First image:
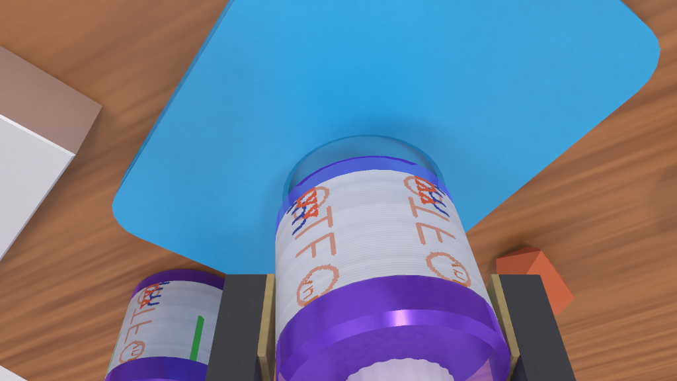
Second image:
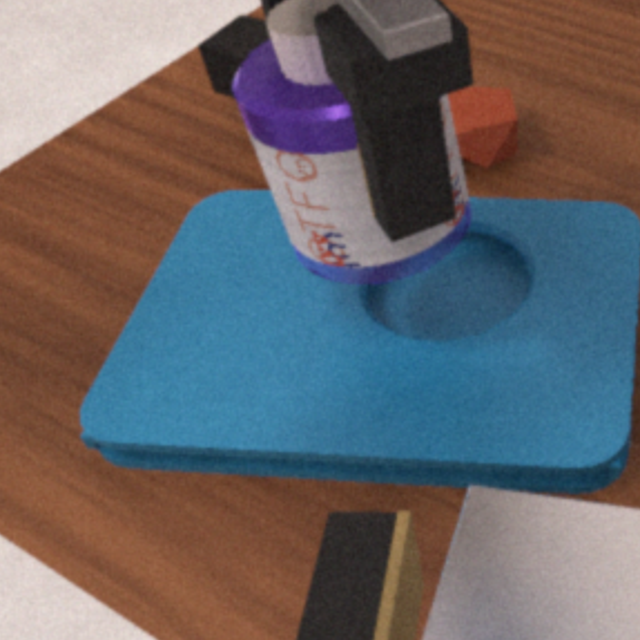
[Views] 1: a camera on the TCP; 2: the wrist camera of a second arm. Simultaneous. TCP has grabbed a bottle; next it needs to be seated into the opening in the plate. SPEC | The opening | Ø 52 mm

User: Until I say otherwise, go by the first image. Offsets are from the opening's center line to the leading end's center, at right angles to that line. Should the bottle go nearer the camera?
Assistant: No

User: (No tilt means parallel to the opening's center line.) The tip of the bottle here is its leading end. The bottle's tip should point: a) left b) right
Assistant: b

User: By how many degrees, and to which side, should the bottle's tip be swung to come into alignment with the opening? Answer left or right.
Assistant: 4 degrees, right

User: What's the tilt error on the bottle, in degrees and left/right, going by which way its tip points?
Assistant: 4° left
